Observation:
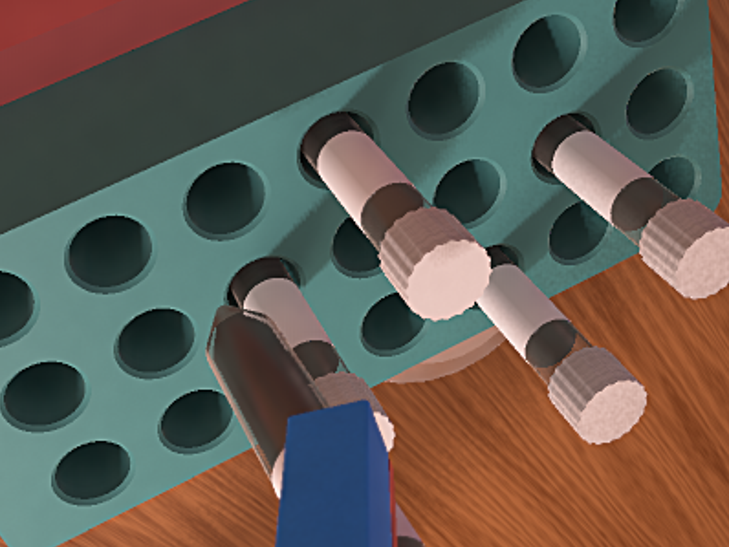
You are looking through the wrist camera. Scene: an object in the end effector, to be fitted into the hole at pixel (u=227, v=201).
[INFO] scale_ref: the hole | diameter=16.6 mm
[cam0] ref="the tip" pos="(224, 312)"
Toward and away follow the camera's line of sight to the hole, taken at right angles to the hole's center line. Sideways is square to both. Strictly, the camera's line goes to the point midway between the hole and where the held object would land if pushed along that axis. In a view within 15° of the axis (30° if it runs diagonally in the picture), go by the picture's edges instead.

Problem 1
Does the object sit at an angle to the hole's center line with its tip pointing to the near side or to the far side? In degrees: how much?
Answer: Far side, 5°

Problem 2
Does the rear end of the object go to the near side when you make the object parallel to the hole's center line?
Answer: No

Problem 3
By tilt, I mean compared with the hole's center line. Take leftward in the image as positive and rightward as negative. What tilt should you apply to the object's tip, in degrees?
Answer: -3°

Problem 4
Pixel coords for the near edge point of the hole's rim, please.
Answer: (211, 170)

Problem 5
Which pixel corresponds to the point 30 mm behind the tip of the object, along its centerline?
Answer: (279, 405)

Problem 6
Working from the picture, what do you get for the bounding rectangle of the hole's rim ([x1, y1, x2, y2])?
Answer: [187, 164, 266, 236]

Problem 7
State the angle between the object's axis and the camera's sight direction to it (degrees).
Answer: 33°

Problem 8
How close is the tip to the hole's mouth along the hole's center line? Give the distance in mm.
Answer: 33.8 mm

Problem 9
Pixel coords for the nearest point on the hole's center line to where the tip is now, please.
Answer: (280, 290)

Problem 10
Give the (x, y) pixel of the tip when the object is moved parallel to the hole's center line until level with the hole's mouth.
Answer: (178, 220)

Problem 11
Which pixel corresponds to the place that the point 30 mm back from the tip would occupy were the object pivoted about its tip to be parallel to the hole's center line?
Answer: (277, 421)
